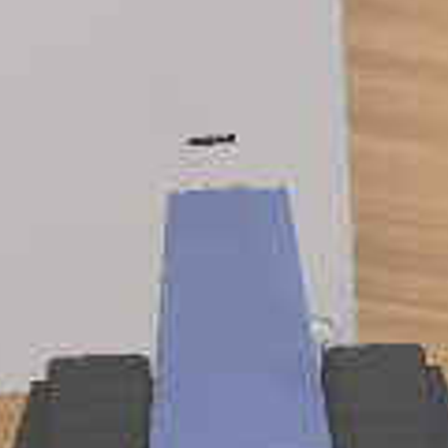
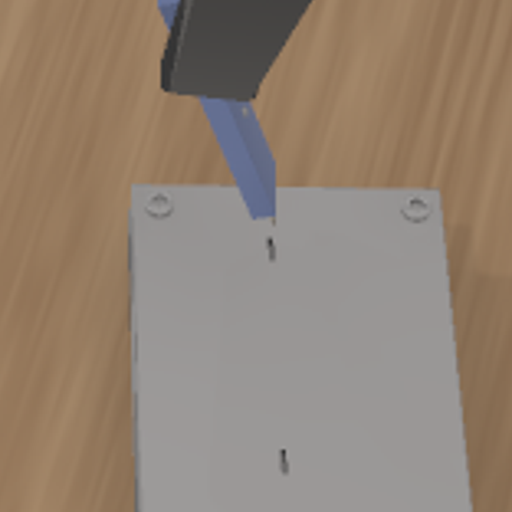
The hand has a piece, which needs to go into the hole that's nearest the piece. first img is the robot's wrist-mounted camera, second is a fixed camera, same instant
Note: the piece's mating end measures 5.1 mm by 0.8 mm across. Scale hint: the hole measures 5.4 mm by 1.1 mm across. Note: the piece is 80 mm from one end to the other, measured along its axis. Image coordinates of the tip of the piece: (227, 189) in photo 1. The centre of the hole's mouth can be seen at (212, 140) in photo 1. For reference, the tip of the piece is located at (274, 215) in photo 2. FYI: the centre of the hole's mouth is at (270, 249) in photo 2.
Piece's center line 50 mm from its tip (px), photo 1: (234, 344)
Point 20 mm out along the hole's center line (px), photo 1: (218, 245)
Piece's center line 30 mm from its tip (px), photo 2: (238, 132)
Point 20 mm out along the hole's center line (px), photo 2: (283, 195)
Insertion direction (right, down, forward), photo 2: [0.02, 0.51, 0.86]
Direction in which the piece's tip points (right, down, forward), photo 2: [0.36, 0.49, 0.79]
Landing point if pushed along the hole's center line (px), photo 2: (268, 243)
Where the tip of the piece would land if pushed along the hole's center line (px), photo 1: (224, 135)

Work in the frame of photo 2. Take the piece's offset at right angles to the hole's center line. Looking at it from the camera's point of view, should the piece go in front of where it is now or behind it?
front

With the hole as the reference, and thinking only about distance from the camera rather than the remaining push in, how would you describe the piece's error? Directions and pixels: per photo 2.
Further from the camera than the target

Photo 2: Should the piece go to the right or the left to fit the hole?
It should go to the right.

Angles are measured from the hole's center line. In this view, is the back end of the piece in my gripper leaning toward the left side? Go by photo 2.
Yes

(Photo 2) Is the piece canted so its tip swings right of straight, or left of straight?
Right
